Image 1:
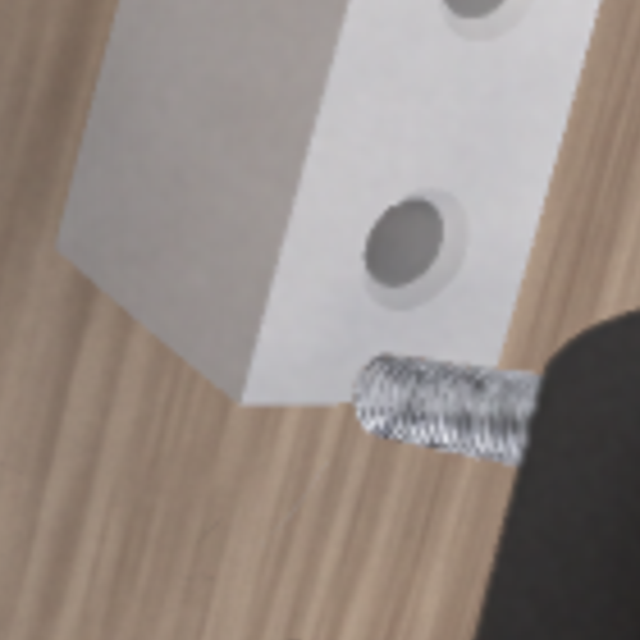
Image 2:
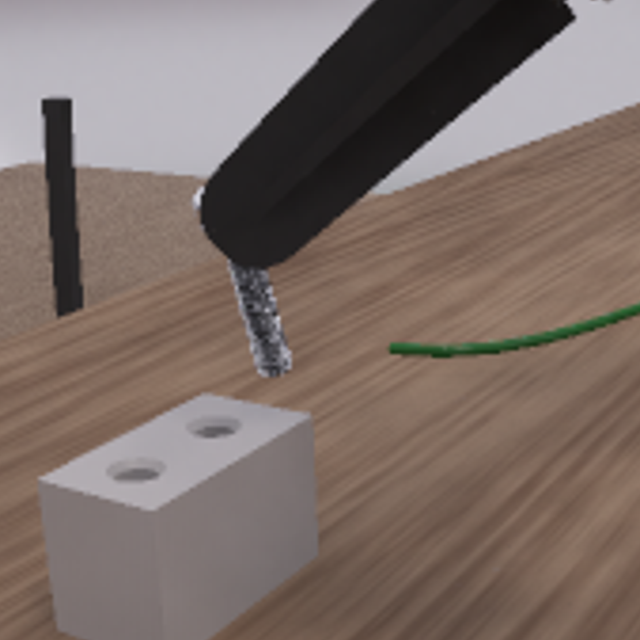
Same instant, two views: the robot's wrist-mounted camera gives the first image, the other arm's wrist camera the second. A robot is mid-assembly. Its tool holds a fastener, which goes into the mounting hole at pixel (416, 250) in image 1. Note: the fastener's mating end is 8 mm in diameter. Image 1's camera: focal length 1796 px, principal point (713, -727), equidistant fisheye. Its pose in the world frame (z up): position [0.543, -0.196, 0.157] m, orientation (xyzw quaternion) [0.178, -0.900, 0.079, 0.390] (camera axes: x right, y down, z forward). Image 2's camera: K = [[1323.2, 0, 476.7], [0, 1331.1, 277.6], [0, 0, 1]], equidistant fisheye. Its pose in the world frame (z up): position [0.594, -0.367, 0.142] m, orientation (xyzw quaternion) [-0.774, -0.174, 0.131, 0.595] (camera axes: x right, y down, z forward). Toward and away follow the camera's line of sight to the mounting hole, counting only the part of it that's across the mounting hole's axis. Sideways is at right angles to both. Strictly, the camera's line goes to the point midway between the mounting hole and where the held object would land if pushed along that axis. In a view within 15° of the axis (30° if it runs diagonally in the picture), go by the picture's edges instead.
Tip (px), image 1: (385, 394)
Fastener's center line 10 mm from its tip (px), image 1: (467, 409)
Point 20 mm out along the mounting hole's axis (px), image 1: (561, 334)
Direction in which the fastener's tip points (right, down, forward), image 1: [-0.78, 0.29, 0.55]
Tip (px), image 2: (275, 368)
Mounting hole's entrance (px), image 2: (214, 426)
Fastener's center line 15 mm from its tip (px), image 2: (259, 311)
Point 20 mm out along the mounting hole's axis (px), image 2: (209, 340)
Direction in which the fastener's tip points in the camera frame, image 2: [0.15, 0.84, 0.51]
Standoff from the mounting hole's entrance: 12.6 mm
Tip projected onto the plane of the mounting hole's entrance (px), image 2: (277, 422)
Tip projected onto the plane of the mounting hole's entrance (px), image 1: (300, 334)
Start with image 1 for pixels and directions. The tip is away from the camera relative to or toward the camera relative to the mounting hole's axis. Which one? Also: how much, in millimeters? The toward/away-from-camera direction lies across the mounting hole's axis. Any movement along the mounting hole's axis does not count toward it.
6.0 mm toward
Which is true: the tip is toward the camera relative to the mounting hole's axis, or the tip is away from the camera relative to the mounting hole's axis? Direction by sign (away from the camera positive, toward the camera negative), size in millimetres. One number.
-6.0
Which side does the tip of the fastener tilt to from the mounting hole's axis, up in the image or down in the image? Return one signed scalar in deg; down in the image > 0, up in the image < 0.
17
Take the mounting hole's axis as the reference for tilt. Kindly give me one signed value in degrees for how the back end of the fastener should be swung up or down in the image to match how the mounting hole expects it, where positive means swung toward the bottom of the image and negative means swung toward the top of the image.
+17°
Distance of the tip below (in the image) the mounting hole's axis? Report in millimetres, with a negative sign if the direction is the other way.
12.9
